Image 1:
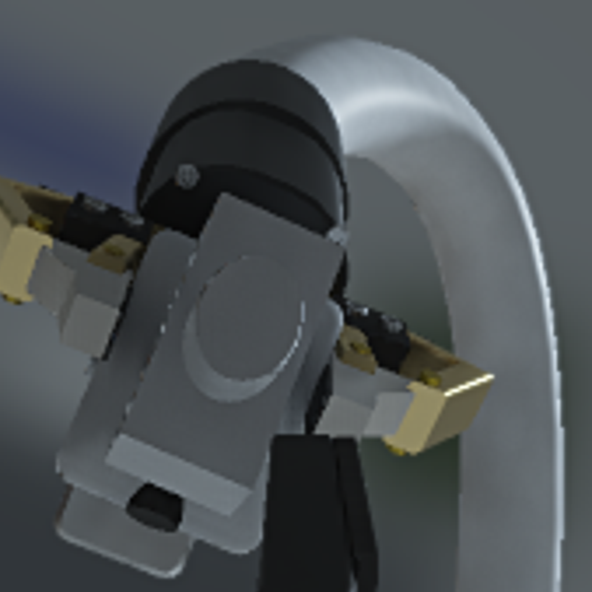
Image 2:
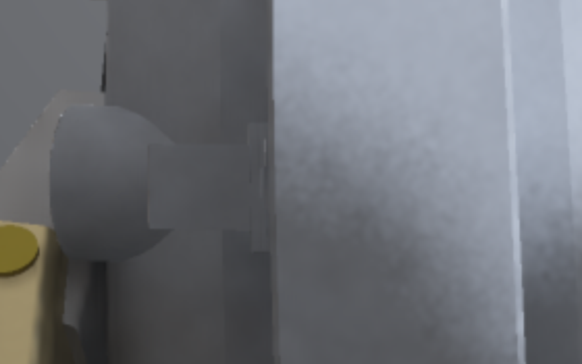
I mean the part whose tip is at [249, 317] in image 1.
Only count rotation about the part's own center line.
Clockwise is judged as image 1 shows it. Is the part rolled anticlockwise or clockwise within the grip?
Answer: Clockwise
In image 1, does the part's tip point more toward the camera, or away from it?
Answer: Toward
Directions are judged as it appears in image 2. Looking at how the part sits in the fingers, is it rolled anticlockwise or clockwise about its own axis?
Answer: Anticlockwise
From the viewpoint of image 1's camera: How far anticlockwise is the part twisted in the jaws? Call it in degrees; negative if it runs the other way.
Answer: -3
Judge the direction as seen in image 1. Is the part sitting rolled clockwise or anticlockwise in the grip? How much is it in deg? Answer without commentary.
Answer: 3° clockwise
